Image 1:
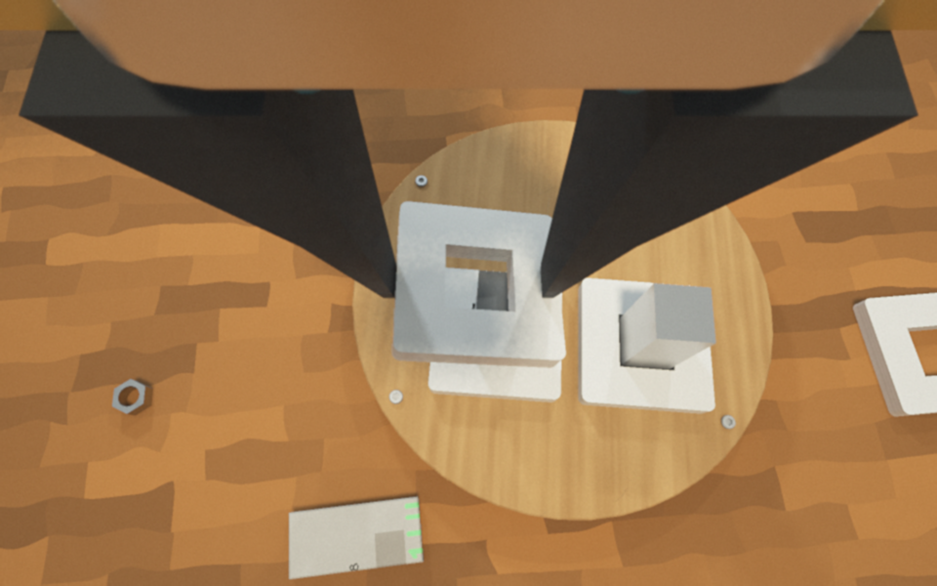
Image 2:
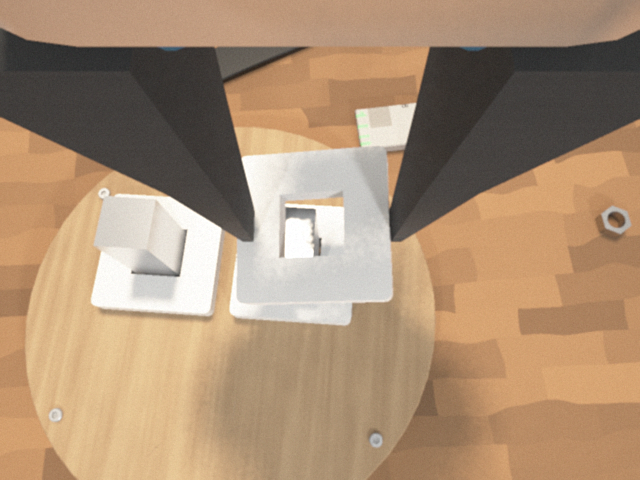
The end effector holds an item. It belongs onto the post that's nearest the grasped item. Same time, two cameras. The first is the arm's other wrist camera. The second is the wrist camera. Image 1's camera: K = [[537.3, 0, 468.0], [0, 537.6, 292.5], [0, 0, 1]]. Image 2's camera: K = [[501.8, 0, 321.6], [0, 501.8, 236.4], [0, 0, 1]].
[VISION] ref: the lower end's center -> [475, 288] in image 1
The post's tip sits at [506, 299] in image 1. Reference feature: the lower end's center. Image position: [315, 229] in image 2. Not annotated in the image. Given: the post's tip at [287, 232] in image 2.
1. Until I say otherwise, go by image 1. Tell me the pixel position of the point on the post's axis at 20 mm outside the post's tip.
[511, 278]
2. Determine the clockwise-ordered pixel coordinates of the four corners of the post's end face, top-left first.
[478, 270], [536, 274], [534, 329], [474, 325]
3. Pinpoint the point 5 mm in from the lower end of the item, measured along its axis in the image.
[478, 282]
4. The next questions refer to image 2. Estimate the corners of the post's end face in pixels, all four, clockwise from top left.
[263, 205], [316, 208], [312, 259], [257, 256]
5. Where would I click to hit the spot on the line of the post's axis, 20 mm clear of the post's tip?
[282, 213]
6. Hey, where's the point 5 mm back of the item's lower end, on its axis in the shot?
[313, 226]
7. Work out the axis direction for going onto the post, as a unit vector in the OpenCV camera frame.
[0.02, 0.31, 0.95]
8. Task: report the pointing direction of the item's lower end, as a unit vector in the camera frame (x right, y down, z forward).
[0.18, 0.20, 0.96]
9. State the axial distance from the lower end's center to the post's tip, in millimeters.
7 mm
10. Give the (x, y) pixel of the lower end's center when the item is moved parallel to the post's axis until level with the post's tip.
[316, 235]
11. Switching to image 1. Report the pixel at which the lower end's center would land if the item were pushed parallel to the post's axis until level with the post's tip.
[474, 295]
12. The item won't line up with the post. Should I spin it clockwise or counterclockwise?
Spin it 4.1° clockwise.
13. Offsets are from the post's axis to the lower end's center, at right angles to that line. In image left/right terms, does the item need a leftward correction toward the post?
No
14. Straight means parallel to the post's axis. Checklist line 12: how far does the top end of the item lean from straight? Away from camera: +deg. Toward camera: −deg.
7.4°
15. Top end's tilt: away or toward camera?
away
